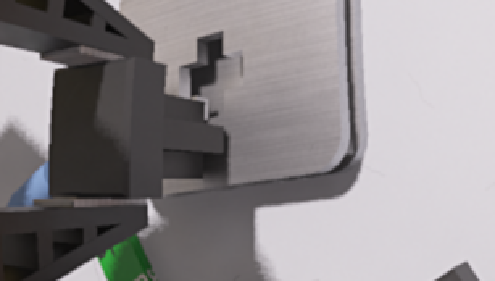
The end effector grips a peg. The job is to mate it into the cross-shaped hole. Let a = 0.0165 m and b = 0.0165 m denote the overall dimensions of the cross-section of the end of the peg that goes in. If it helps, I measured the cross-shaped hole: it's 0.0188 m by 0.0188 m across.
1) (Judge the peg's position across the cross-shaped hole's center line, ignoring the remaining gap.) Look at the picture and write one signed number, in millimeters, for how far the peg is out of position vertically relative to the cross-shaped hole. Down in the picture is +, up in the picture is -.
+14.3 mm
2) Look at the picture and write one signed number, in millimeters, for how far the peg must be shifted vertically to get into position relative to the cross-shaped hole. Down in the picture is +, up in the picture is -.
-14.3 mm
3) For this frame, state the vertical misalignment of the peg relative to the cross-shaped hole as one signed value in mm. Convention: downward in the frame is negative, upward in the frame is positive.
-14.3 mm
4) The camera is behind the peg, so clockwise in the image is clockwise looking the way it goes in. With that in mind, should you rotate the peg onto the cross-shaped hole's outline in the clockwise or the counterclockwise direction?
Rotate it in the counterclockwise direction.
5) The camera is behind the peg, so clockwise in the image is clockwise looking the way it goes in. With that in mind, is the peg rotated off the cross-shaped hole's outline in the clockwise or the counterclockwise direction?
It's rotated off in the clockwise direction.
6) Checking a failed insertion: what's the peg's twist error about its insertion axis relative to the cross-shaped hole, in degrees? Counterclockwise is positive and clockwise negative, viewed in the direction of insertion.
-6°
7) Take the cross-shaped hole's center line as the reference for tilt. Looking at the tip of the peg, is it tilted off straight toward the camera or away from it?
Away
